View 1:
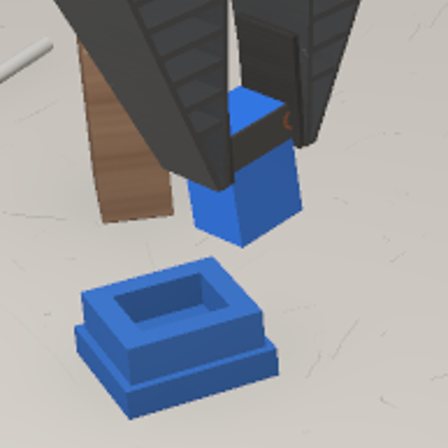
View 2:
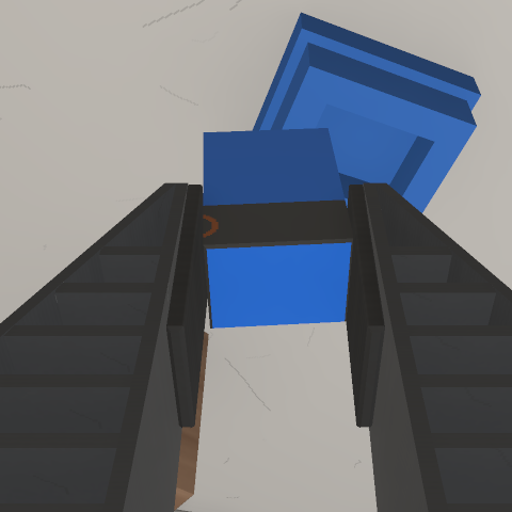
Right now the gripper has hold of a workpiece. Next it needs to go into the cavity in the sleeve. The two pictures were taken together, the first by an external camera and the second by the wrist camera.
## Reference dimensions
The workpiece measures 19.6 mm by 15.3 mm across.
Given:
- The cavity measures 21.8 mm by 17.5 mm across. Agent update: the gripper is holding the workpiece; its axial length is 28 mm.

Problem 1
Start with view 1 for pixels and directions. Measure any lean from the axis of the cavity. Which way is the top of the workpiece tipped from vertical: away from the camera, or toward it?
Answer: toward

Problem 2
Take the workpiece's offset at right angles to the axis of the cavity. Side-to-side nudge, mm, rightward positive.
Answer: -19.4 mm

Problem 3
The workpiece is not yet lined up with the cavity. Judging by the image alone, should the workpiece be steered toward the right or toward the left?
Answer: Toward the left

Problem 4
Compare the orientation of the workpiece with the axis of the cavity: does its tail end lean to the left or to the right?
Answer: Left

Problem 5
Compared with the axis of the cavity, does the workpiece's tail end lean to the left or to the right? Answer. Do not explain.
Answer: Left

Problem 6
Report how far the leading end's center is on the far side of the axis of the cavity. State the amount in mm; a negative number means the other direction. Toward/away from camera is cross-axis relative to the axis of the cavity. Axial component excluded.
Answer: 4.9

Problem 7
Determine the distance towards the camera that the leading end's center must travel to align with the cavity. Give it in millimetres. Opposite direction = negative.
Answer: 4.9

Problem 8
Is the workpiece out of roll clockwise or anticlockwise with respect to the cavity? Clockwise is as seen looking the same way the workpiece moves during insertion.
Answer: Anticlockwise

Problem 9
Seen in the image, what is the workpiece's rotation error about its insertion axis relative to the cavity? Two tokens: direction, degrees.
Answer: anticlockwise 20.9

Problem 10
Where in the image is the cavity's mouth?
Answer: (171, 301)

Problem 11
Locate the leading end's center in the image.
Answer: (249, 220)

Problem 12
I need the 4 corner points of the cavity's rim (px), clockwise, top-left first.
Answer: (112, 296), (199, 272), (230, 306), (141, 331)

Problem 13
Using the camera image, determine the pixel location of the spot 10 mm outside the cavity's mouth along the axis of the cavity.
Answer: (167, 264)

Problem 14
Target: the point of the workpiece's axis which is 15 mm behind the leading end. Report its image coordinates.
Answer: (240, 163)

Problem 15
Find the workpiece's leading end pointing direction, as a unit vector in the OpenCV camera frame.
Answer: [0.04, 0.81, 0.58]

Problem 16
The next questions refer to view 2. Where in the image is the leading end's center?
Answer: (266, 169)

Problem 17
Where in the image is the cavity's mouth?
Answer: (361, 161)

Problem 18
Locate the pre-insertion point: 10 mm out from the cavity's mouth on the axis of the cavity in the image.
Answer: (366, 191)

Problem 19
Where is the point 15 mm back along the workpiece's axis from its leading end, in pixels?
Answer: (272, 226)

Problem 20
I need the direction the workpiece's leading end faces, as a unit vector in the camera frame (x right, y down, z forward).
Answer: [-0.07, -0.66, 0.75]

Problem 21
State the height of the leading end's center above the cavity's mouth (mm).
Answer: 17.0

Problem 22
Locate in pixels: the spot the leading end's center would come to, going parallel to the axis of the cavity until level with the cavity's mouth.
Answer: (267, 118)

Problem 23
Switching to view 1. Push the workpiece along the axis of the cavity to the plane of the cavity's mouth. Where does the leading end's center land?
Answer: (254, 283)

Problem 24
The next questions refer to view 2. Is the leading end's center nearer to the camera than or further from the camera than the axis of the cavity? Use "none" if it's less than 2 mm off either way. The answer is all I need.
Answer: Nearer

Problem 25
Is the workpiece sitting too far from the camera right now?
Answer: No
